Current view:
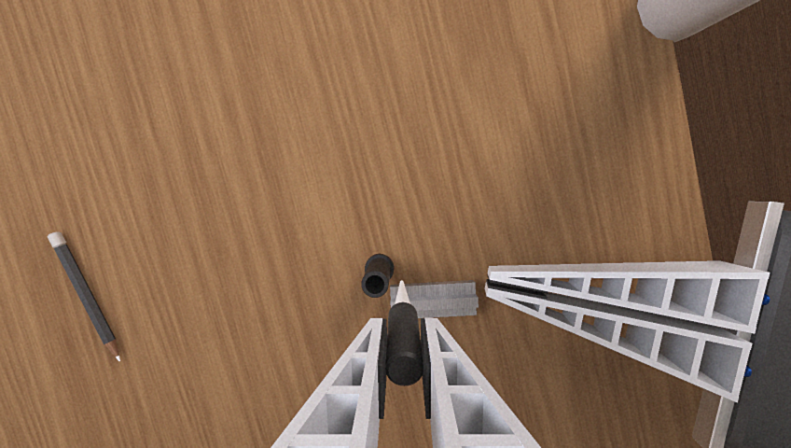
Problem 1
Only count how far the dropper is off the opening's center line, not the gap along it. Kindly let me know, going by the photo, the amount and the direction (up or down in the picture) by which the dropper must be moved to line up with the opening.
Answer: Down, 5.6 mm

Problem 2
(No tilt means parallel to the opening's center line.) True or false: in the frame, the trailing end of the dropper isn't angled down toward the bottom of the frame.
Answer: False

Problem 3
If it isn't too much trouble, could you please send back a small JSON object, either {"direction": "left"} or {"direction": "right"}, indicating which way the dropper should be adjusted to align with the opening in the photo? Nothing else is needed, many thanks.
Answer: {"direction": "left"}
